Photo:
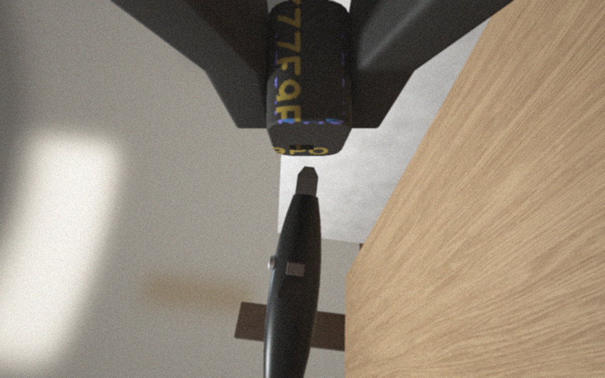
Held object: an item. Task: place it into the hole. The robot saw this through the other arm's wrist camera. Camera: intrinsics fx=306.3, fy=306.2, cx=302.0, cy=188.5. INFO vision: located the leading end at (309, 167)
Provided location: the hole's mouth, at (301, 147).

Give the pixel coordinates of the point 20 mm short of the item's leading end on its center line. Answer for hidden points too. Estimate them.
(299, 249)
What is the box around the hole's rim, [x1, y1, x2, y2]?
[288, 144, 314, 149]
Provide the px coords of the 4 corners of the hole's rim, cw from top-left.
(288, 144), (314, 144), (313, 149), (289, 149)
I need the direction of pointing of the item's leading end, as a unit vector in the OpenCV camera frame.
[0.12, -0.96, 0.27]
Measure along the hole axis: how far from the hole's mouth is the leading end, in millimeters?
3.3 mm
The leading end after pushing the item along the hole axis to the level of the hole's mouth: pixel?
(309, 154)
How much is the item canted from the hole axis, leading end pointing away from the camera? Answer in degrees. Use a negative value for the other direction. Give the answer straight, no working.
7.4
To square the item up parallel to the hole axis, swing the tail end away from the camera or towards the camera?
away
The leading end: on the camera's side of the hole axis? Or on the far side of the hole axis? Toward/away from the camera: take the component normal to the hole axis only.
far side
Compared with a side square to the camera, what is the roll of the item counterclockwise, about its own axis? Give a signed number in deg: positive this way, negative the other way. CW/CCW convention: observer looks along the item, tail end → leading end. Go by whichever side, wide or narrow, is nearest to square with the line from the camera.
2.7
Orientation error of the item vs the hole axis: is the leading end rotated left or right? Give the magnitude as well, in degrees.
6.9 degrees right
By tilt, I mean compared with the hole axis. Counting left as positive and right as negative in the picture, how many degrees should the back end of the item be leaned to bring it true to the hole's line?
-6.9°
